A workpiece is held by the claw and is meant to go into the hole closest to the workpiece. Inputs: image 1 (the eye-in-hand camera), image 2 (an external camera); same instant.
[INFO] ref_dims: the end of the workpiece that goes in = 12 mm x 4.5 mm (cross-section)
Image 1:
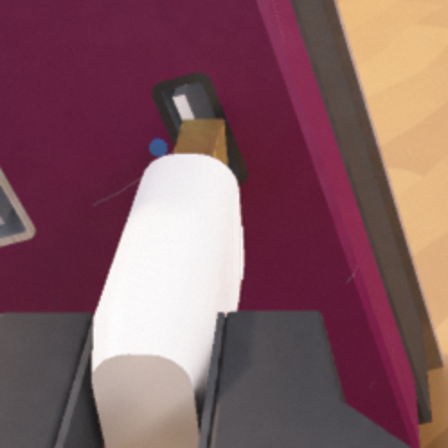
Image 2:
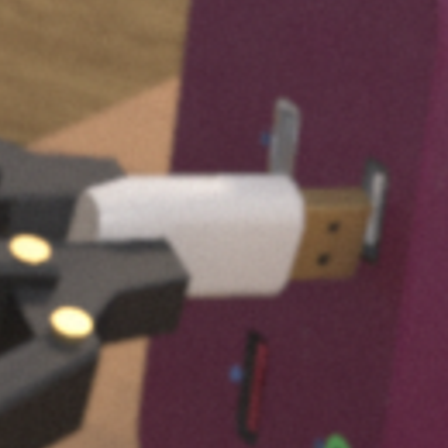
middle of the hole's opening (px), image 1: [201, 135]
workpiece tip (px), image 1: [208, 166]
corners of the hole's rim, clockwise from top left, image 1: [160, 92], [201, 80], [239, 176], [201, 186]
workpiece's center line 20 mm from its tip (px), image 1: [184, 265]
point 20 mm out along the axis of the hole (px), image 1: [178, 232]
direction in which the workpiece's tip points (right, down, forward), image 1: [0.01, -0.63, 0.78]
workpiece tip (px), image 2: [357, 232]
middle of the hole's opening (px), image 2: [371, 211]
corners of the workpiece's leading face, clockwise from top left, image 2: [362, 187], [376, 206], [353, 278], [339, 258]
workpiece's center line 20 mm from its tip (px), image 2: [229, 235]
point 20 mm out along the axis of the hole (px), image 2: [243, 216]
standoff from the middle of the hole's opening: 1.6 mm
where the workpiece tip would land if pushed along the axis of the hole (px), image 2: [368, 232]
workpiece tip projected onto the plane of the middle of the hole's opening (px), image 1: [209, 159]

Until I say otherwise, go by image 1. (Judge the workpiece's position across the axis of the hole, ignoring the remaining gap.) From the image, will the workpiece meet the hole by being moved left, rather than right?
Yes

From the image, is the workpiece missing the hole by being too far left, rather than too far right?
No

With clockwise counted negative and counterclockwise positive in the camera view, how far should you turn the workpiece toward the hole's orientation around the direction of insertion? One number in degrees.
+16°

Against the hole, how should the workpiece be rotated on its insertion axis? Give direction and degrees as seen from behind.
Anticlockwise 16°

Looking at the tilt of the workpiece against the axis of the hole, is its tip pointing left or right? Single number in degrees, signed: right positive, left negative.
1

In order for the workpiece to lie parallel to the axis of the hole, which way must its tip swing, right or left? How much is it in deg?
1° left

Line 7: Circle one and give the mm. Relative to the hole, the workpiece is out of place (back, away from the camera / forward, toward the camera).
Back, away from the camera, 2.7 mm

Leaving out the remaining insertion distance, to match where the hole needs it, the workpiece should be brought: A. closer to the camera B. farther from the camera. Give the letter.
A

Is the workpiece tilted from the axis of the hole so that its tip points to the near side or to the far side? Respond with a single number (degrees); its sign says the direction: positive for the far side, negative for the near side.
0

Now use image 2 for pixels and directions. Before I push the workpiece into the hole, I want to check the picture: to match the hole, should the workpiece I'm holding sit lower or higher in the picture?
higher

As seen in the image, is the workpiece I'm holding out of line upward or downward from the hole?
downward
